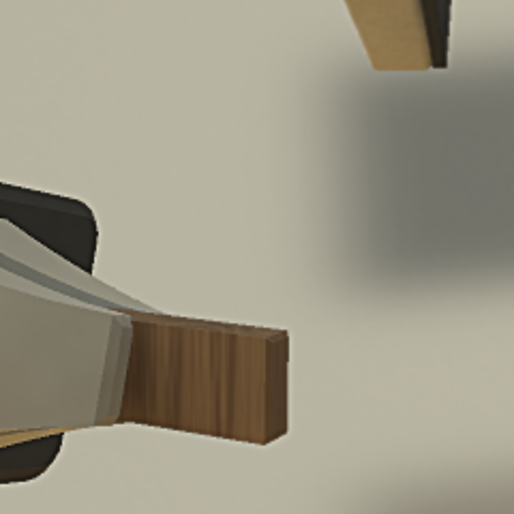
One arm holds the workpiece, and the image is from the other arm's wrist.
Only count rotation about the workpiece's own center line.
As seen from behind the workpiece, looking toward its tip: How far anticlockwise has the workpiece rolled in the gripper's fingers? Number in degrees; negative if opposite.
-15
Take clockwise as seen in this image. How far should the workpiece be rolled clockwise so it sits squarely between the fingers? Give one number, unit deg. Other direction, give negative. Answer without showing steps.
15
